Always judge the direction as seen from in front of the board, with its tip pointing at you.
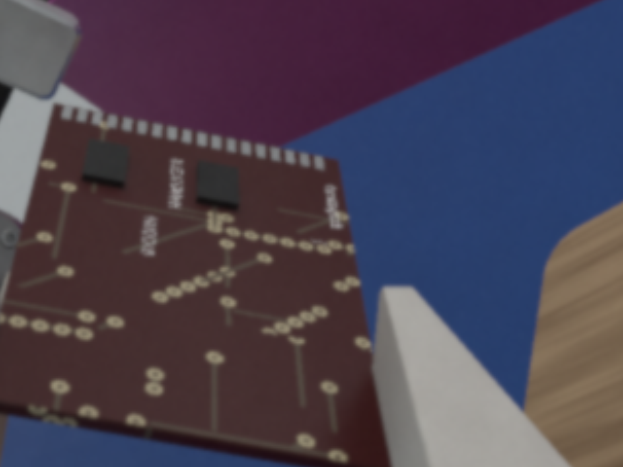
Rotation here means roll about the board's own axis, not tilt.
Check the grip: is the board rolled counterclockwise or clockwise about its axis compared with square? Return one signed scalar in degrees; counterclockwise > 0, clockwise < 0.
12
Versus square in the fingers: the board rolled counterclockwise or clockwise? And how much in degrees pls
counterclockwise, 12°
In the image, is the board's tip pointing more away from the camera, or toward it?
away
